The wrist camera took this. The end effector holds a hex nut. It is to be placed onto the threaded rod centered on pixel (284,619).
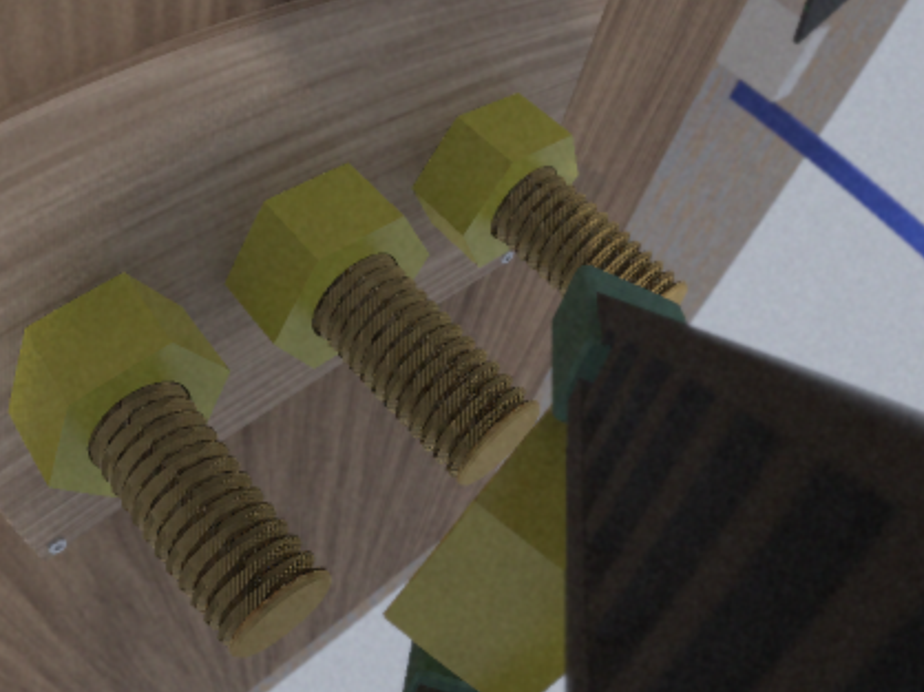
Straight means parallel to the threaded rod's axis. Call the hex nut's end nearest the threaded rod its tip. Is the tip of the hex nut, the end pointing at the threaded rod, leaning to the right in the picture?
No
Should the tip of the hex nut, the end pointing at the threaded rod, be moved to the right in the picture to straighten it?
Yes
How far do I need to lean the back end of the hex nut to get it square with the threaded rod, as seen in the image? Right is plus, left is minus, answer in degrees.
-8°
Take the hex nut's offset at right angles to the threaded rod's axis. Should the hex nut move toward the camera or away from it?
away
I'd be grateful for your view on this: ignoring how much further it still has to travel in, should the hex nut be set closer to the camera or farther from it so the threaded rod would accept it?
farther
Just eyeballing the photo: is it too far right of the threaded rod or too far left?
It's too far right.
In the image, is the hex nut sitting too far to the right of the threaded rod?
Yes
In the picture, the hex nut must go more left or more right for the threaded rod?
More left
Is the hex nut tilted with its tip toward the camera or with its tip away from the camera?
It's tilted 8° with its tip toward the camera.
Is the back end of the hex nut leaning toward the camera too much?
No
